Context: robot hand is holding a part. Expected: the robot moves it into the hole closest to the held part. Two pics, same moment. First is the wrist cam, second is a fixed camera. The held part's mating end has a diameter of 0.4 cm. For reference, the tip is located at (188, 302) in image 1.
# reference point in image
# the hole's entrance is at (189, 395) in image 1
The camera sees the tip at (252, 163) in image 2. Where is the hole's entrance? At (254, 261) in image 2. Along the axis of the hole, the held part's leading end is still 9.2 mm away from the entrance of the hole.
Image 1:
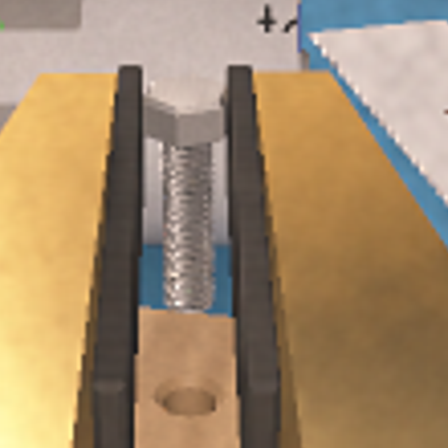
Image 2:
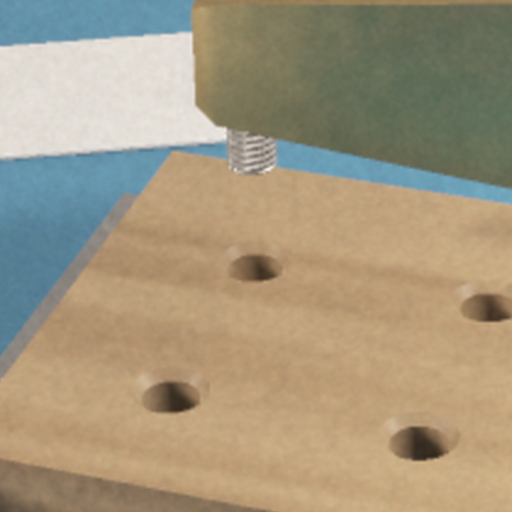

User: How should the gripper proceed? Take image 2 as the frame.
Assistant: It's lined up and straight, so push it straight in.
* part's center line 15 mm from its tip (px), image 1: (187, 134)
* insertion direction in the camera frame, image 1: [0.00, 0.92, 0.38]
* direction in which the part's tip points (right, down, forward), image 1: [0.01, 0.92, 0.38]
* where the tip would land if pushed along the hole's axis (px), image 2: (256, 261)
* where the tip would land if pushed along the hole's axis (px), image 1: (189, 396)
